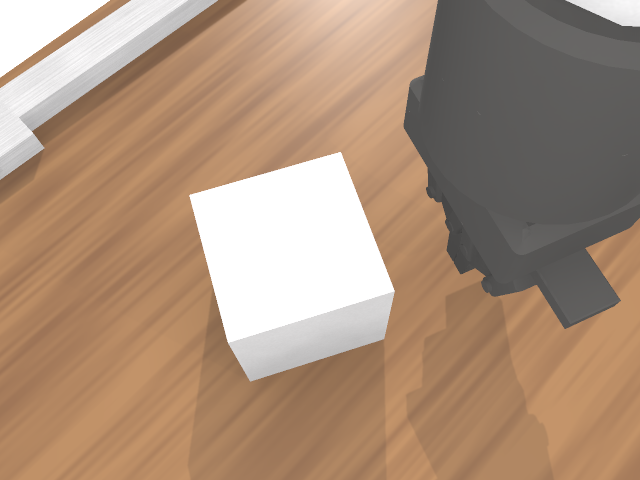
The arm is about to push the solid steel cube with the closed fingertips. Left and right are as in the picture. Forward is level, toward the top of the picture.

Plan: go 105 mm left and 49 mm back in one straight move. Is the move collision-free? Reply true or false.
false
